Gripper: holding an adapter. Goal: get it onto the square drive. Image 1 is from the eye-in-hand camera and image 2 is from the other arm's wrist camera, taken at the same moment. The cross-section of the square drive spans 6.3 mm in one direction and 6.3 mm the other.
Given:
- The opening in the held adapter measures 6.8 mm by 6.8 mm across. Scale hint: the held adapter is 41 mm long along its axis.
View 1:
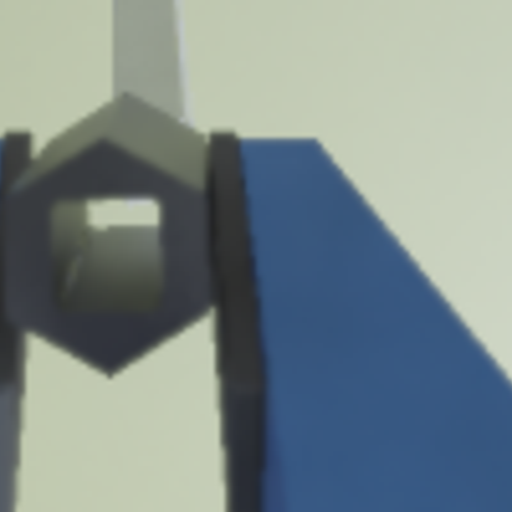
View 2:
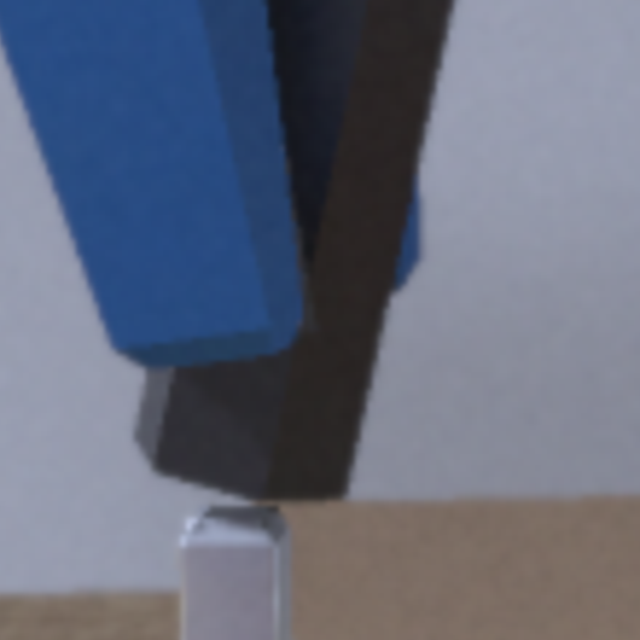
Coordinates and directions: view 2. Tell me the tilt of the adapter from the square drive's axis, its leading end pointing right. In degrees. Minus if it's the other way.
-13
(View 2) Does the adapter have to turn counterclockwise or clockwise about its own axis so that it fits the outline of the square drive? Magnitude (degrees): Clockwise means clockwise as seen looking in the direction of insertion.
counterclockwise, 10°
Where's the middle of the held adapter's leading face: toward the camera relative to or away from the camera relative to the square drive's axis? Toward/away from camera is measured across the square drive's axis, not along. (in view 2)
away
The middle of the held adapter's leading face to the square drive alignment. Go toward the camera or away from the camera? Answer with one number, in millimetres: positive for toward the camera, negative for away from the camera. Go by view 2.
2
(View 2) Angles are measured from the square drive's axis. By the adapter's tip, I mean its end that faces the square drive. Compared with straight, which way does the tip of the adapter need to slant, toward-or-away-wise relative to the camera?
Toward the camera
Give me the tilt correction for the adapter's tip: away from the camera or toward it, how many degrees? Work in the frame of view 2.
Toward the camera, 3°
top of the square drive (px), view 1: (156, 168)
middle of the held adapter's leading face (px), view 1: (129, 183)
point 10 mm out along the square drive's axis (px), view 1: (158, 212)
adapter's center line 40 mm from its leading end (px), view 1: (107, 253)
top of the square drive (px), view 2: (233, 512)
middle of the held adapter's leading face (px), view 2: (238, 472)
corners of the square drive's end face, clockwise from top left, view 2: (199, 503), (279, 503), (268, 521), (186, 521)
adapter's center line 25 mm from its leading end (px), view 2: (318, 88)
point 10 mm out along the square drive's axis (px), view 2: (228, 356)
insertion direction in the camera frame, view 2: [0.02, 0.97, 0.24]
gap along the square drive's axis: 2 mm
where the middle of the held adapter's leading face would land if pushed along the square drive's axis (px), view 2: (239, 504)
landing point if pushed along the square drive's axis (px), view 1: (129, 174)
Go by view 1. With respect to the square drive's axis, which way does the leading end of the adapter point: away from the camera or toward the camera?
away
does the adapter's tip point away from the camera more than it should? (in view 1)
yes
